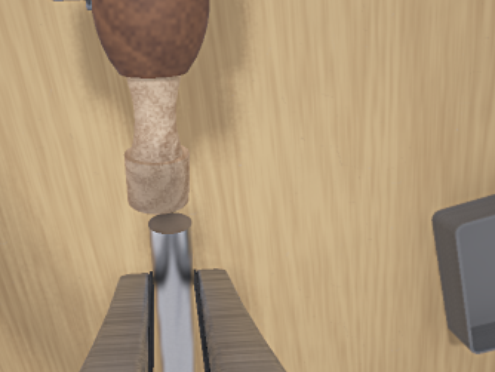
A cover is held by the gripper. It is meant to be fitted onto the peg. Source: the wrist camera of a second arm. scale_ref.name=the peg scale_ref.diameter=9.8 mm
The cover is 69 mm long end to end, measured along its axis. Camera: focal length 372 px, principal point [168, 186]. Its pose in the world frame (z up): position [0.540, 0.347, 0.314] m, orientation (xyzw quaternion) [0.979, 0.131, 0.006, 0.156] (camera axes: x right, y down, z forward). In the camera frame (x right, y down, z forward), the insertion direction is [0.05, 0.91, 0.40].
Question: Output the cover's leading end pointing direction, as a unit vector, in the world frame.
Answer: [0.27, -0.95, -0.14]
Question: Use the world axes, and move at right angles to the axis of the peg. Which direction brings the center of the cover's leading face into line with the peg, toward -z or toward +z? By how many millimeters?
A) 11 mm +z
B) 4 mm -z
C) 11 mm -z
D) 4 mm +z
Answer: A
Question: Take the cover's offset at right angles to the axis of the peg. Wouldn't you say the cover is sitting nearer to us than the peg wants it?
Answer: No
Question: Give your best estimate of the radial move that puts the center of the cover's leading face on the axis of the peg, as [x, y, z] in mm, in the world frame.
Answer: [3.2, -0.2, 10.8]
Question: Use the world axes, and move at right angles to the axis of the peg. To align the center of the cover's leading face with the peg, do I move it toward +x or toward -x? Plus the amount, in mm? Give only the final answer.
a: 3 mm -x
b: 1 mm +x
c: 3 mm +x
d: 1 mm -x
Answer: c
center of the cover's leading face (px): [158, 199]
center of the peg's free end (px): [169, 222]
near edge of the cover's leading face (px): [159, 215]
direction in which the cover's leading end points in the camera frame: [0.02, 0.90, 0.44]
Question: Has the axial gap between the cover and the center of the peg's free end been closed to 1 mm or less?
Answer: yes
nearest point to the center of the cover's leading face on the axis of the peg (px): [169, 220]
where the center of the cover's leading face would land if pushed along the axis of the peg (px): [158, 201]
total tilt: 3°
